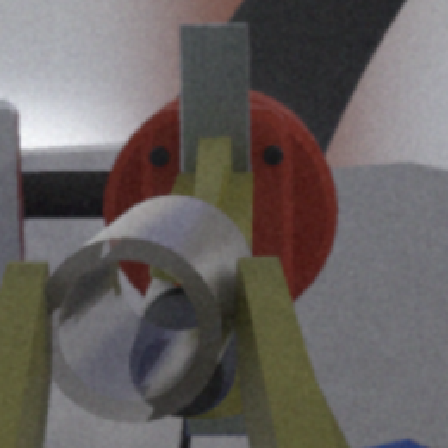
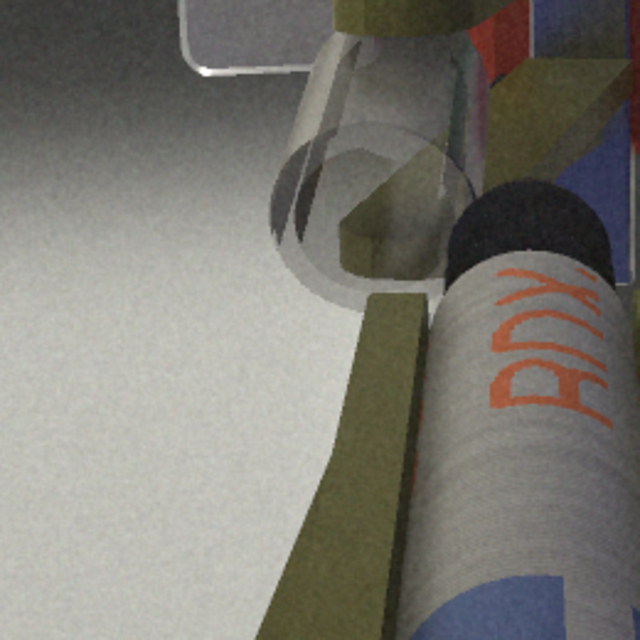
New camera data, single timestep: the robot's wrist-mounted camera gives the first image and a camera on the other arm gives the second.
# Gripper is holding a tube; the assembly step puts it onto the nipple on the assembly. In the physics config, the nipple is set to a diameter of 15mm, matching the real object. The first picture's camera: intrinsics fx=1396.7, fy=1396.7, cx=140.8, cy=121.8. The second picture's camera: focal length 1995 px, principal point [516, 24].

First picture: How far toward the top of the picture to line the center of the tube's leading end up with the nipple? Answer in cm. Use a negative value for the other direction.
-1.48
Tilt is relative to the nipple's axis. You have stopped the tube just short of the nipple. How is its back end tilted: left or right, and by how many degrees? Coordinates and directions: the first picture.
Left, 6.2°
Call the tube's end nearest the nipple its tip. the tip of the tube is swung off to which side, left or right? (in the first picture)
right
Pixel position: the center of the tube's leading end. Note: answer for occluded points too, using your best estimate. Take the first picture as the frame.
[176, 272]
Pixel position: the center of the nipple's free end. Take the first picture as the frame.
[180, 375]
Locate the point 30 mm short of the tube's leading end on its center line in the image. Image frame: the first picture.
[132, 325]
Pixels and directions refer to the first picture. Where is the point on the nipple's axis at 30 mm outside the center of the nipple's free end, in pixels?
[167, 440]
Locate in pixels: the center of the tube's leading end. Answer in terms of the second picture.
[374, 220]
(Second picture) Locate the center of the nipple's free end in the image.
[528, 237]
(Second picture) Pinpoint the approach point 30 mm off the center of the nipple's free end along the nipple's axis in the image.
[527, 143]
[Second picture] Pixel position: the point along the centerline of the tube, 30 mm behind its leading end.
[397, 103]
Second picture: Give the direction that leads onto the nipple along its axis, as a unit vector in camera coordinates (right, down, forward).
[0.00, 0.23, -0.97]
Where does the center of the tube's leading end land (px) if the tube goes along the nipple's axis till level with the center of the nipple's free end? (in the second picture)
[370, 239]
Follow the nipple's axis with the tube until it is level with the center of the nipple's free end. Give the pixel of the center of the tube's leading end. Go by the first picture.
[178, 265]
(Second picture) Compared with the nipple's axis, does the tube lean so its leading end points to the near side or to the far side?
Far side
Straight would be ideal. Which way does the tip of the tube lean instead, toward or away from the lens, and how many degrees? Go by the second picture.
Away from the lens, 6.3°
